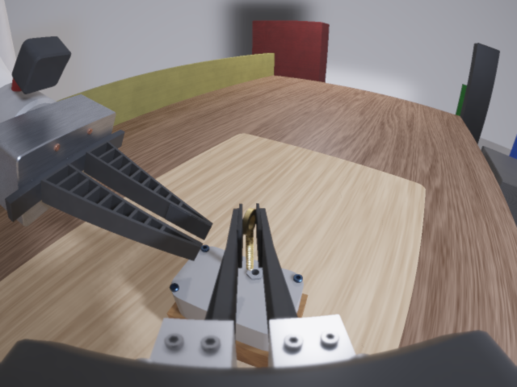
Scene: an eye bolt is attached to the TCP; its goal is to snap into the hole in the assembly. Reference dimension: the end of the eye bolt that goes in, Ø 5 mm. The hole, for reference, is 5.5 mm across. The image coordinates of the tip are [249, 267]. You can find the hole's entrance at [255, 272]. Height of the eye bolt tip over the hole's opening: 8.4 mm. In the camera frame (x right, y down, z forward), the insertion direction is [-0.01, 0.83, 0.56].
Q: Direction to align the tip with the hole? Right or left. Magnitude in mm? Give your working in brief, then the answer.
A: Tip at [249, 267], hole at [255, 272]
Gap along the axis ≈ 8.4 mm
Pushed straight in, it lands at [249, 275]
Its miss has a component of 5.5 px left
Scale that way ≈ 1.49 px/mm
Offset = 5.5 / 1.49 = 3.7 mm
Answer: 3.7 mm right

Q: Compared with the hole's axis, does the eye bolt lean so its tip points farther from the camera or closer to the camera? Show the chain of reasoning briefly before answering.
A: If it were straight, the eye bolt would be seen about 40° from end-on
It's seen about 42° from end-on
Its top leans 42 - 40 = 2° farther from the camera, so its tip points closer to the camera
Answer: Closer

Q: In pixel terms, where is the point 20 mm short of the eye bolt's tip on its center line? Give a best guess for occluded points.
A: [249, 245]

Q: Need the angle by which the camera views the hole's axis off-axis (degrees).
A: 39
